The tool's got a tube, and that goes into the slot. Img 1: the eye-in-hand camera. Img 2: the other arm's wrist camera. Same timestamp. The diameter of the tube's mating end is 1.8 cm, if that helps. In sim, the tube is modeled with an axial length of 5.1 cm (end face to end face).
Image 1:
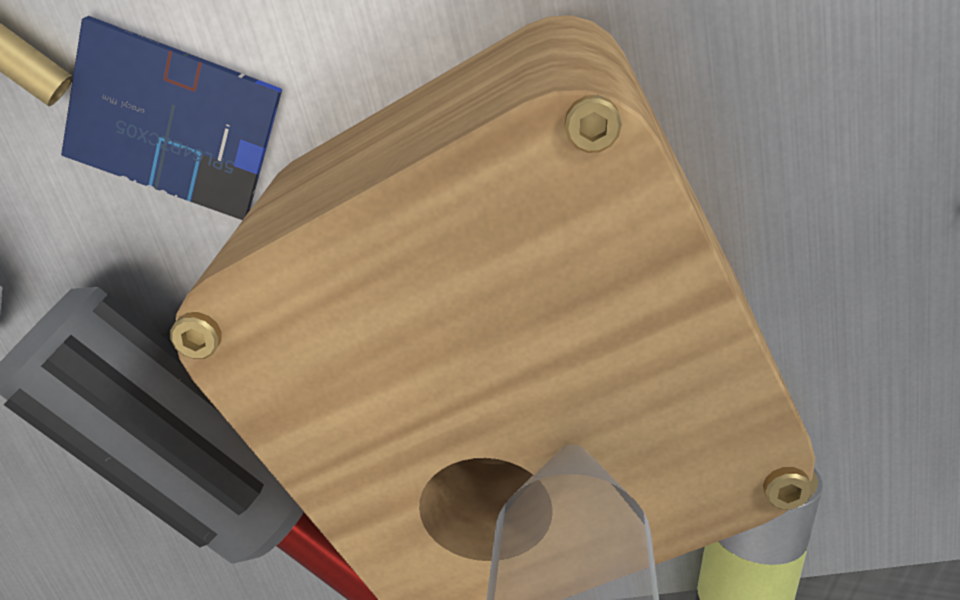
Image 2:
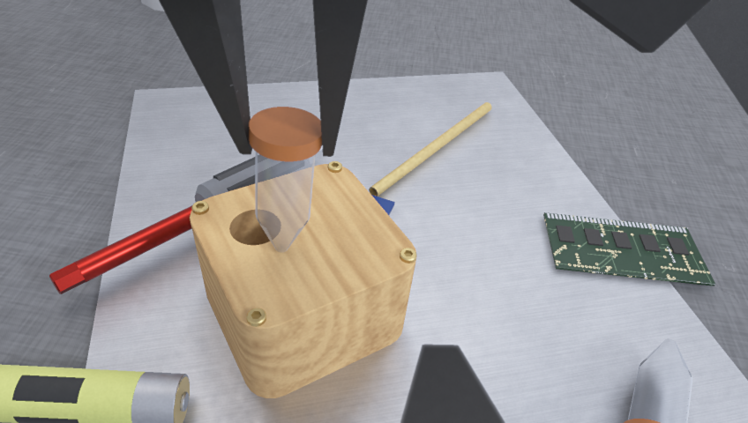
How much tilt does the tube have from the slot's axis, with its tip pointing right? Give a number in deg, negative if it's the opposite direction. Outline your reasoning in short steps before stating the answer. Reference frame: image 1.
Tip at (572,459)
20 mm back along its center line: (572,561)
If it were straight, that would be at (579,570)
The difference has a component of 7.9 px left
At about 8.97 px/mm, that's 7.9 / 8.97 = 0.9 mm
Its rear end leans asin(0.9 / 20) = 3° that way, so its tip points right
So: 3
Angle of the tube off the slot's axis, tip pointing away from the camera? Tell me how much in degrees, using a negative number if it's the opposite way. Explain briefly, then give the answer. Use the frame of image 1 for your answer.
If it were straight, the tube would be seen about 38° from end-on
It's seen about 34° from end-on
Its rear end leans 38 - 34 = 4° closer to the camera, so its tip points farther from the camera
So: 4
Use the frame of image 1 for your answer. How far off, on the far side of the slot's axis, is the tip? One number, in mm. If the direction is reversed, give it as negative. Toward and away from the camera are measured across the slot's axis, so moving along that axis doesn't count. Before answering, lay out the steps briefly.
Image 1: tip at (572,459), slot at (485,511)
Image 2: tip at (281,247), slot at (255,226)
Let g be the gap along the axis, d the offset away from image 1's camera, and s the offset to the right in image 1
s ≈ 11.8 mm
In image 1 it looks -7.5 mm out along the axis: 0.66 g + 0.75 d - 0.05 s = -7.5
In image 2 it looks 8.2 mm across the axis (right is positive): -0.98 d - 0.2 s = 8.2
Solving: g = 1.8 mm, d = -10.8 mm
So: -10.8
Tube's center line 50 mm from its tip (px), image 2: (286,127)
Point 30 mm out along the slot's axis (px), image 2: (248,162)
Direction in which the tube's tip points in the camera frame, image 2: [-0.13, 0.76, 0.64]
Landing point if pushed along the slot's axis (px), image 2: (281,251)
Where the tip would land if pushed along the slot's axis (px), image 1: (572,450)
